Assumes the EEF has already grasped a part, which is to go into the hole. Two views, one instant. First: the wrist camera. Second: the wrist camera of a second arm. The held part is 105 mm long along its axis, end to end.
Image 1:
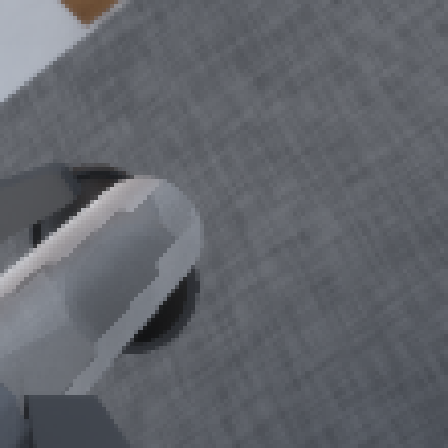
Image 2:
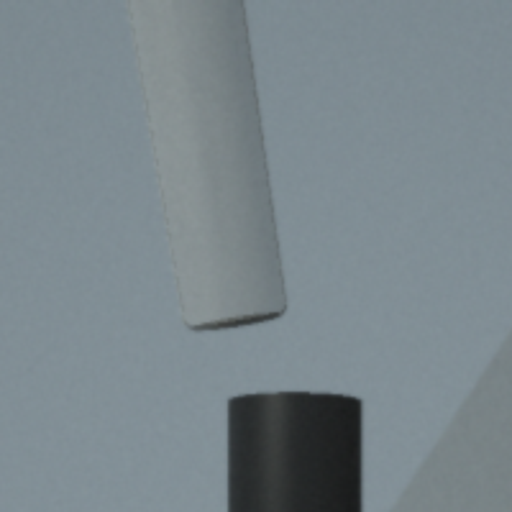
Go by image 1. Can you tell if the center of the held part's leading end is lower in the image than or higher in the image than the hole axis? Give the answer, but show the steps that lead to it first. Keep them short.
Tip at (146, 232), hole at (131, 290)
Gap along the axis ≈ 12.6 mm
Pushed straight in, it lands at (134, 217)
Its miss has a component of 72.5 px up in the image
Scale that way ≈ 6.79 px/mm
Offset = 72.5 / 6.79 = 10.7 mm
=> higher
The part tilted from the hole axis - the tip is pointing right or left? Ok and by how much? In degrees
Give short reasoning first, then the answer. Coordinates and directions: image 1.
Tip at (146, 232)
50 mm back along its center line: (51, 325)
If it were straight, that would be at (207, 309)
The difference has a component of 151.5 px left
At about 9.01 px/mm, that's 151.5 / 9.01 = 16.8 mm
Its tail end leans asin(16.8 / 50) = 20° that way, so its tip points right
=> right, 20°
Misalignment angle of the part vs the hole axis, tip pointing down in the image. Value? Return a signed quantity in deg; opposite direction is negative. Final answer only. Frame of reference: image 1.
-3
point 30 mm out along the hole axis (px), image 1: (160, 336)
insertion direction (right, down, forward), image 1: [0.03, -0.24, 0.97]
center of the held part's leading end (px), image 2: (236, 321)
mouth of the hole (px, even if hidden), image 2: (295, 401)
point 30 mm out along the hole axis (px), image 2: (296, 189)
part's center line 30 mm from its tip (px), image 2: (201, 103)
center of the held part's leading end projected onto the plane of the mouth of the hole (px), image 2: (236, 406)
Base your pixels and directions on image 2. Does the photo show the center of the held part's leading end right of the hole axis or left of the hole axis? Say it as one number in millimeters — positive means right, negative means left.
-8.7
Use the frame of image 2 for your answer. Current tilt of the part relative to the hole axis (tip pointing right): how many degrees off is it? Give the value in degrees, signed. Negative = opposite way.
9
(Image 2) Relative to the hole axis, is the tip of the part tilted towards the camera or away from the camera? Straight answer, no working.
away
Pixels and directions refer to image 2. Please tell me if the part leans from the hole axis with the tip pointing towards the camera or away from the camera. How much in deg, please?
away, 18°
